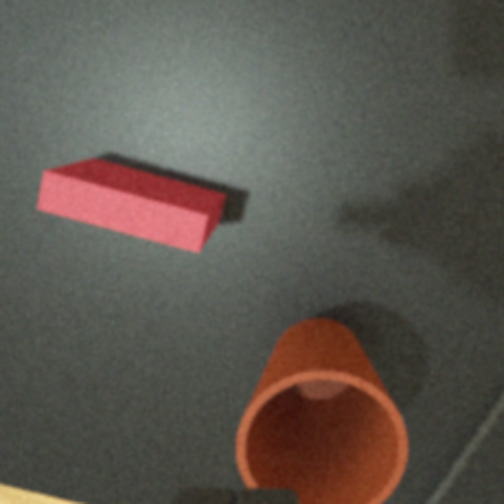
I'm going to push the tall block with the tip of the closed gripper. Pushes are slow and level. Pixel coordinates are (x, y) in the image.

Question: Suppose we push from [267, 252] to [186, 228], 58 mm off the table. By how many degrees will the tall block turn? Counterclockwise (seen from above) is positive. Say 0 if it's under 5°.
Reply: 0
